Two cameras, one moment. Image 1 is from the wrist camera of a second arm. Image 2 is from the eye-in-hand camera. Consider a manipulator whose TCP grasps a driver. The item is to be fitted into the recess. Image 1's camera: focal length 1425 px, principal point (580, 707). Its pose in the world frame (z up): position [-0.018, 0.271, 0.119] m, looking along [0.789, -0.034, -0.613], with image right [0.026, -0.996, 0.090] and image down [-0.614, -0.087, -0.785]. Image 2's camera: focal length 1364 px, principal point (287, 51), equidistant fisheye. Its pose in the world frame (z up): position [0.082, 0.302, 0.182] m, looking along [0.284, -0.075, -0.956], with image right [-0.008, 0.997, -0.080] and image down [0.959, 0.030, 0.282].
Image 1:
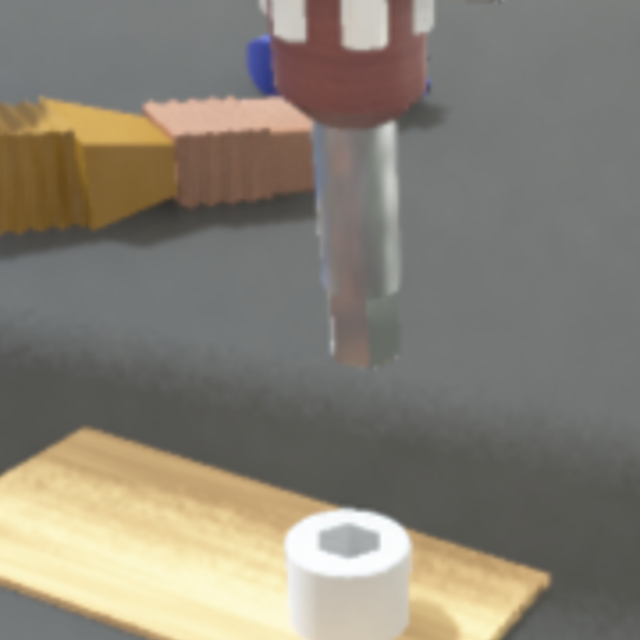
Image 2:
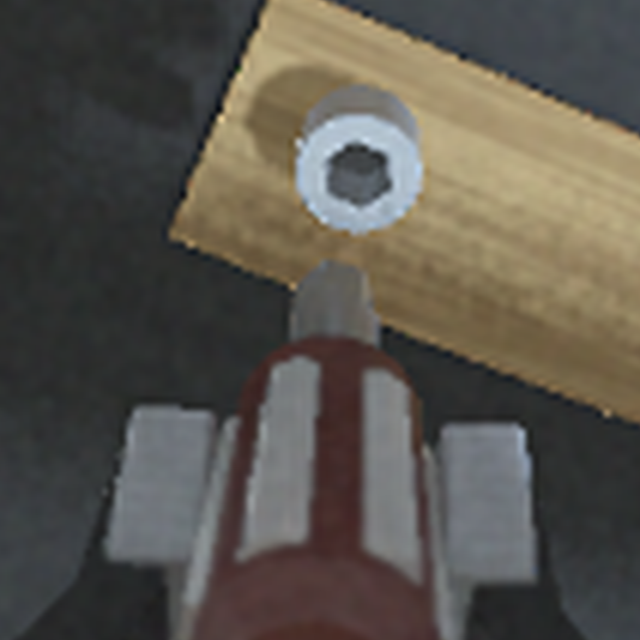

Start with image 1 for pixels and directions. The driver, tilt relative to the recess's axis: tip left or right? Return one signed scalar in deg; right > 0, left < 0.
3
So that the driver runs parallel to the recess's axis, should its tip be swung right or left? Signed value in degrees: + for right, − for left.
-3
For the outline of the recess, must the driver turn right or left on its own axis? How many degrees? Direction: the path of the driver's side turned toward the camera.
7° left
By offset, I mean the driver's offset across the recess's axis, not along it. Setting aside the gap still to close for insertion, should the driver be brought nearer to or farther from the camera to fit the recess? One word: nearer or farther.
nearer
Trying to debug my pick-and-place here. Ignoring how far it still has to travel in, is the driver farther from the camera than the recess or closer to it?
Farther
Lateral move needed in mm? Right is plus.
-2.4 mm
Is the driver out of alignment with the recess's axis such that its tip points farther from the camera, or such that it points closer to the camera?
farther
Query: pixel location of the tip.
(365, 352)
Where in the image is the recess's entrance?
(348, 540)
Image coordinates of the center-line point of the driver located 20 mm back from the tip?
(357, 203)
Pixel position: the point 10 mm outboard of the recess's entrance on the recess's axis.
(347, 475)
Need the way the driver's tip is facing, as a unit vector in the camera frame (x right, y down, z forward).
[-0.06, 0.71, 0.70]
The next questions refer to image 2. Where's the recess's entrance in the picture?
(357, 174)
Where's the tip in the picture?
(335, 294)
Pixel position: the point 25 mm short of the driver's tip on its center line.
(330, 380)
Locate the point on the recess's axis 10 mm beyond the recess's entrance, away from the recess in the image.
(355, 204)
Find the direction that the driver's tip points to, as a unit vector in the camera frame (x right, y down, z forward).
[0.05, -0.17, 0.98]
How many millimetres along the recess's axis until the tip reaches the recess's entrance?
25.3 mm
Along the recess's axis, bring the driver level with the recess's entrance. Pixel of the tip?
(344, 209)
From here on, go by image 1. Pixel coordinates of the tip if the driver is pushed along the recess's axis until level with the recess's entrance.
(366, 523)
